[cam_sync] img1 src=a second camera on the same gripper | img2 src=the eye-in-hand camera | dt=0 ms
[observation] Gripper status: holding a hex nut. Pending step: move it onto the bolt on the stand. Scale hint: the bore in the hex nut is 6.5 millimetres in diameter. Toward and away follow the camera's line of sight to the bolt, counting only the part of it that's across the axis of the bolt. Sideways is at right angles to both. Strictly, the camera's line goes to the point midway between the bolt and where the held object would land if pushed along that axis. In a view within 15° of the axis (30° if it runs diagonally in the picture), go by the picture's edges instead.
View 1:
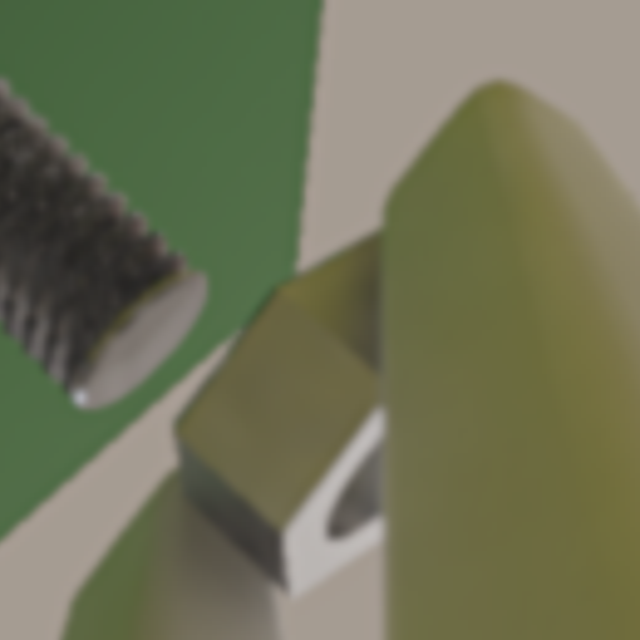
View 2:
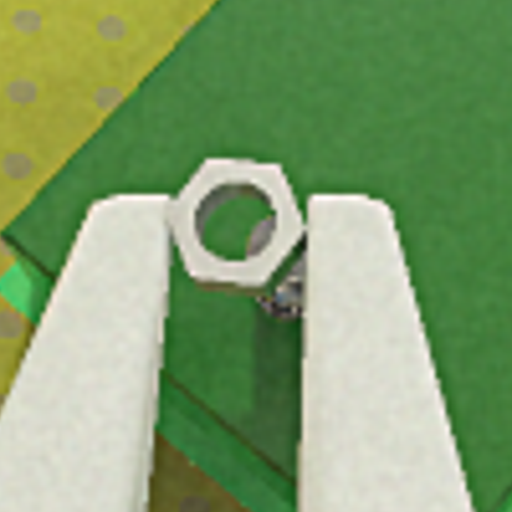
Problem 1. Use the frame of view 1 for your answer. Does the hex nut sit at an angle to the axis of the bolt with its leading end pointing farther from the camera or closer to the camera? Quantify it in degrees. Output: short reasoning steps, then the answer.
If it were straight, the hex nut would be seen about 75° from end-on
It's seen about 72° from end-on
Its rear end leans 75 - 72 = 3° closer to the camera, so its leading end points farther from the camera
=> 3 degrees farther
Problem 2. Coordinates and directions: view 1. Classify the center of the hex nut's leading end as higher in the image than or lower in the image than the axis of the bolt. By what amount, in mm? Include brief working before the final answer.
Leading end at (279, 357), bolt at (146, 344)
Gap along the axis ≈ 3.8 mm
Pushed straight on, it lands at (196, 276)
Its miss has a component of 83.4 px up in the image
Scale that way ≈ 31.36 px/mm
Offset = 83.4 / 31.36 = 2.7 mm
=> 2.7 mm higher
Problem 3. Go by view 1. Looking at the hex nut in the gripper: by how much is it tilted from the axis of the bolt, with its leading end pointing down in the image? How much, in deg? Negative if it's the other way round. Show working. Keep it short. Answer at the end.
Leading end at (279, 357)
10 mm back along its center line: (512, 564)
If it were straight, that would be at (507, 575)
The difference has a component of 10.8 px up in the image
At about 32.82 px/mm, that's 10.8 / 32.82 = 0.3 mm
Its rear end leans asin(0.3 / 10) = 2° that way, so its leading end points down in the image
=> 2
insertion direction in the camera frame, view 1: [-0.71, -0.62, 0.33]
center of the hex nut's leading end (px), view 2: (243, 236)
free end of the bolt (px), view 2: (282, 248)
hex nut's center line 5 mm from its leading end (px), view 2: (235, 221)
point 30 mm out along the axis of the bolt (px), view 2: (260, 127)
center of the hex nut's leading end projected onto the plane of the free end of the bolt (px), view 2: (246, 249)
